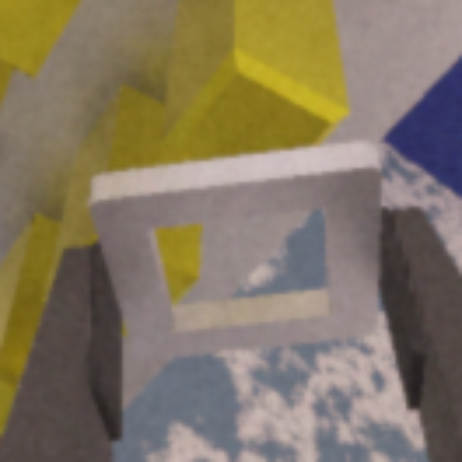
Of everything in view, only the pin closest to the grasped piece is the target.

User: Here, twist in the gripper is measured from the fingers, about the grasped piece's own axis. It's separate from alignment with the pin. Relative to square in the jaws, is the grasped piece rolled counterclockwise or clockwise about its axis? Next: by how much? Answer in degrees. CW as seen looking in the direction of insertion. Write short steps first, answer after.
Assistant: Across its leading end, its midline runs from x=114, y=263 to x=373, y=232
Square in the fingers, that would run from x=114, y=263 to x=373, y=232
So it's rolled about 0°
Final answer: 0°
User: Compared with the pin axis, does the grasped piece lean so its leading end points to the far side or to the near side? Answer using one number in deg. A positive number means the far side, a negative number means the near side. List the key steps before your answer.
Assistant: Leading end at x=242, y=248
10 mm back along its center line: x=248, y=300
If it were straight, that would be at x=242, y=295
The difference has a component of 5.6 px to the far side
At about 4.78 px/mm, that's 5.6 / 4.78 = 1.2 mm
Its tail end leans asin(1.2 / 10) = 7° that way, so its leading end points to the near side
Final answer: -7
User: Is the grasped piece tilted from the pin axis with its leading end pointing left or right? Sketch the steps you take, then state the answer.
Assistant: Leading end at x=242, y=248
10 mm back along its center line: x=248, y=300
If it were straight, that would be at x=242, y=295
The difference has a component of 6.0 px right
At about 6.91 px/mm, that's 6.0 / 6.91 = 0.9 mm
Its tail end leans asin(0.9 / 10) = 5° that way, so its leading end points left
Final answer: left
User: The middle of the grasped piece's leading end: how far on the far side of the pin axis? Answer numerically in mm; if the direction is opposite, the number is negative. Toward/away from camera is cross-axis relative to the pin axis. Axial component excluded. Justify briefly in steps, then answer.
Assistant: Leading end at x=242, y=248, pin at x=253, y=136
Gap along the axis ≈ 13.1 mm
Pushed straight on, it lands at x=242, y=193
Its miss has a component of 56.6 px to the far side
Scale that way ≈ 4.93 px/mm
Offset = 56.6 / 4.93 = 11.5 mm
Final answer: 11.5
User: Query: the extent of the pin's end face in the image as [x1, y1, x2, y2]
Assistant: [177, 70, 332, 195]
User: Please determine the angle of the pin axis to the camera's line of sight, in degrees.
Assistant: 36°
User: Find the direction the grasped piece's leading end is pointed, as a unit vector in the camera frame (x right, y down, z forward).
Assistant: [-0.04, -0.73, 0.68]
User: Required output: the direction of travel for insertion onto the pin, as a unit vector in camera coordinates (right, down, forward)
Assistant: [0.06, -0.65, 0.76]
